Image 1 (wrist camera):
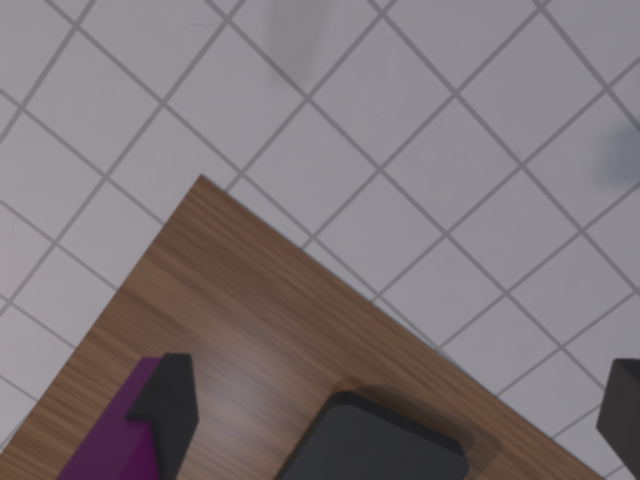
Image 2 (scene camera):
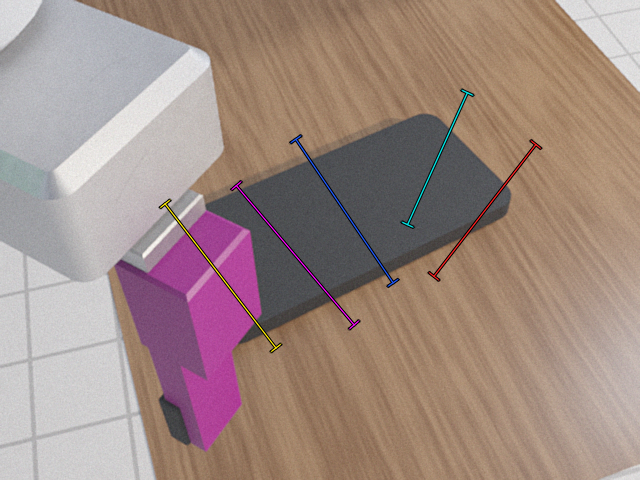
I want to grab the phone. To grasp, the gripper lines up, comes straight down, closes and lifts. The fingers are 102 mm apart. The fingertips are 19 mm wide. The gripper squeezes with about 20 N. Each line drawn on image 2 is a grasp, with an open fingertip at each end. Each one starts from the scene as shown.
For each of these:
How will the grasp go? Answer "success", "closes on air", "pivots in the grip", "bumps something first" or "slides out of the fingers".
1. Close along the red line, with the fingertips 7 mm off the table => slides out of the fingers
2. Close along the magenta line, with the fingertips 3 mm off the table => success
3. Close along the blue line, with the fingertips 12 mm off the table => closes on air
